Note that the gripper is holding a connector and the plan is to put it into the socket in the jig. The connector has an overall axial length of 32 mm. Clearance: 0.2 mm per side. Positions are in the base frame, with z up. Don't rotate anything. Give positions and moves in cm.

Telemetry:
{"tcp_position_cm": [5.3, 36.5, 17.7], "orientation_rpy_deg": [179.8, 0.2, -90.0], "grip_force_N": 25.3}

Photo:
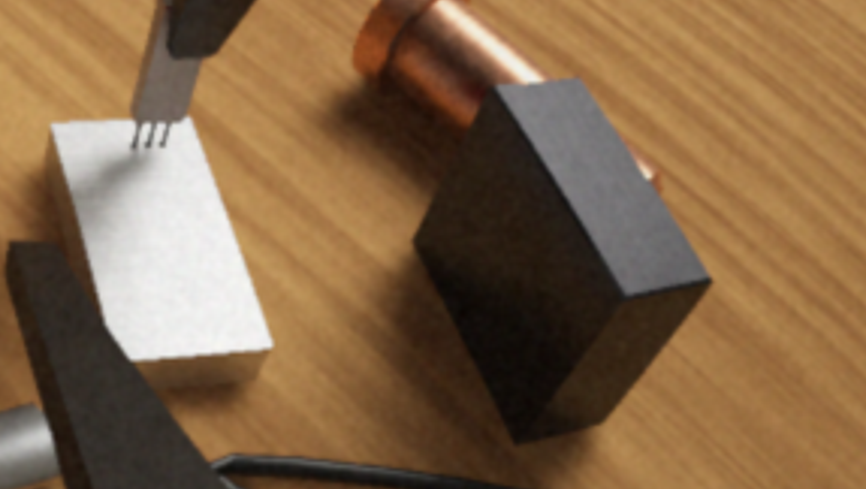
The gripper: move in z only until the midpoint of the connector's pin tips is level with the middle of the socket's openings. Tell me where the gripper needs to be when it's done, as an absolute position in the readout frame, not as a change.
[5.3, 36.5, 17.7]
